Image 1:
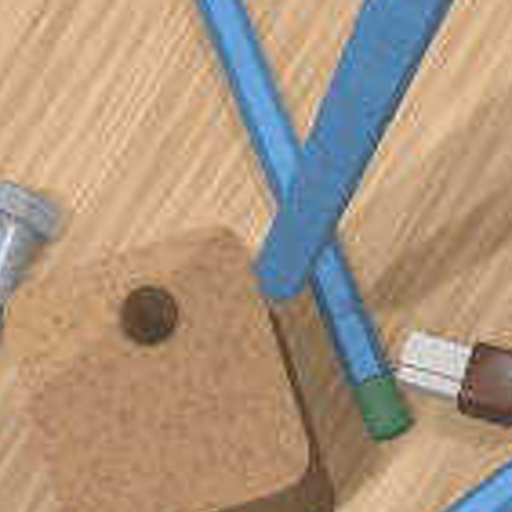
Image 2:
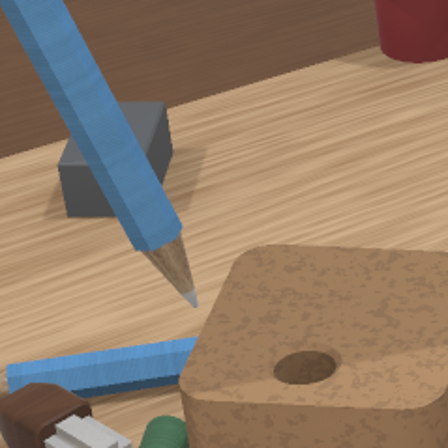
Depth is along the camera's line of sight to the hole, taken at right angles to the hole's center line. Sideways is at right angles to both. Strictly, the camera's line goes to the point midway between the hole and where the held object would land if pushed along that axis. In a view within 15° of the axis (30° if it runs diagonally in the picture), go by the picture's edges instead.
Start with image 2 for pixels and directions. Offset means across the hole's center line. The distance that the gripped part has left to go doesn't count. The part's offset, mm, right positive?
-19.3 mm

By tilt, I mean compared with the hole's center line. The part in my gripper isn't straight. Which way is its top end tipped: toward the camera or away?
Away from the camera.

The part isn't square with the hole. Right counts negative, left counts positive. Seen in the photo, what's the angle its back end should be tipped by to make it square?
-17.8°

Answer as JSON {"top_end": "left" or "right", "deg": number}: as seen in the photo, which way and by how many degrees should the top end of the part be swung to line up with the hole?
{"top_end": "right", "deg": 17.8}

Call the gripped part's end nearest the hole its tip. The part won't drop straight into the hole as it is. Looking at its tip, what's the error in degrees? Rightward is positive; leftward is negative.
+17.8°

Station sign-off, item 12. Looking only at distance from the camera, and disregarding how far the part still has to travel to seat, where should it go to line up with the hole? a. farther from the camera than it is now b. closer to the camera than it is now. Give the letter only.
b

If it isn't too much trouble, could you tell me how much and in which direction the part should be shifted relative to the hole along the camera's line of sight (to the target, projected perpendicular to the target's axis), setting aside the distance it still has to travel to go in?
16.2 mm toward the camera
